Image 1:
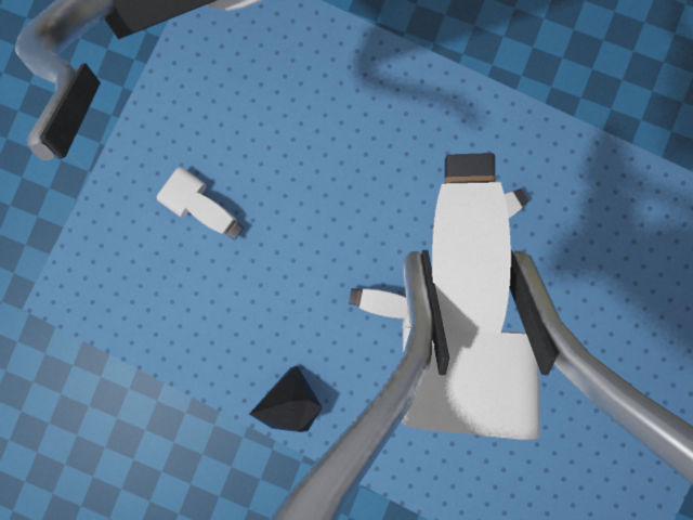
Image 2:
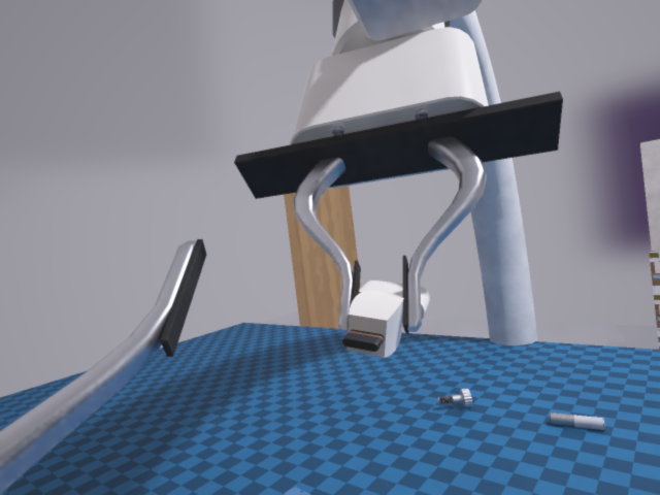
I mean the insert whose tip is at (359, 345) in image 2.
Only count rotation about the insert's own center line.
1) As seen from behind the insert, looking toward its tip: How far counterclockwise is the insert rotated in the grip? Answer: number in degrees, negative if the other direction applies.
12

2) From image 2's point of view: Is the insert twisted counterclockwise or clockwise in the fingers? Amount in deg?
clockwise, 12°

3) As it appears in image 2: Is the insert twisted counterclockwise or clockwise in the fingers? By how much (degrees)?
clockwise, 12°
